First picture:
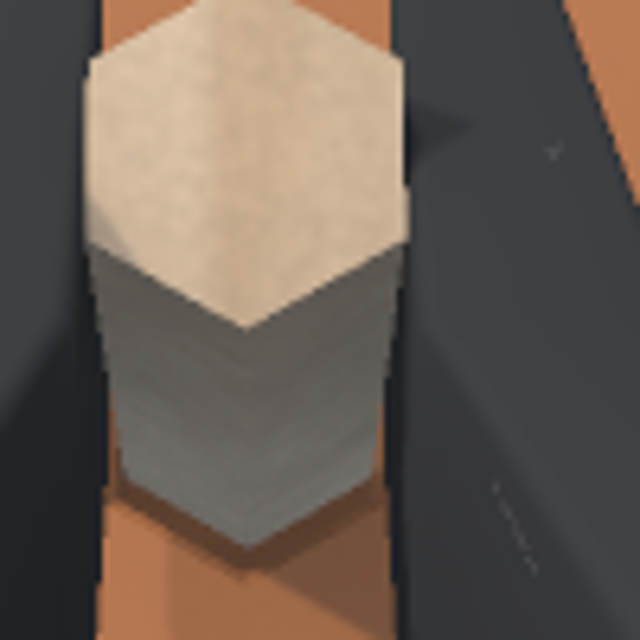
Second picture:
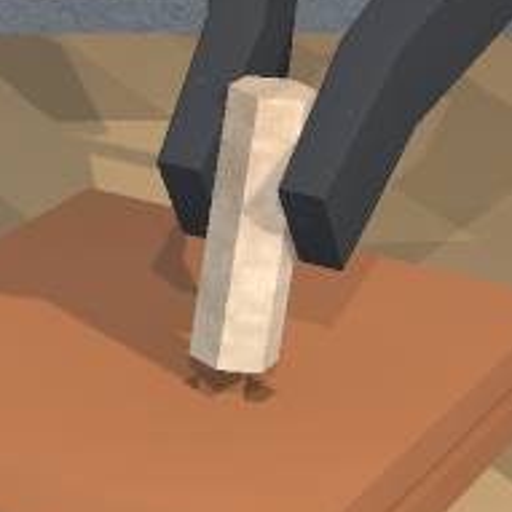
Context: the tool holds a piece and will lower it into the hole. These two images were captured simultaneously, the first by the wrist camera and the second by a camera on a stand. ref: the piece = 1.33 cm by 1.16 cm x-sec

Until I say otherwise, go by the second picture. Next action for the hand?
It's lined up and straight, so guide it straight in.
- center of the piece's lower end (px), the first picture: (248, 406)
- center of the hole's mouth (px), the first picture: (245, 426)
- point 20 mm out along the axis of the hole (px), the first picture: (245, 325)
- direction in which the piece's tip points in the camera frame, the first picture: [0.00, 0.38, 0.92]
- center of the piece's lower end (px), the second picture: (233, 357)
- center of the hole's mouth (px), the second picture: (230, 383)
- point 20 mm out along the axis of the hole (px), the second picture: (249, 260)
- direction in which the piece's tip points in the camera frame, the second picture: [-0.06, 0.93, 0.37]
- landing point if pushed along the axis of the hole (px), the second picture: (229, 383)
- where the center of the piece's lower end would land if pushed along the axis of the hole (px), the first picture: (248, 426)
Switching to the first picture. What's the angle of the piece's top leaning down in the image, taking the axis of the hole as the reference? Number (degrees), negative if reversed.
0
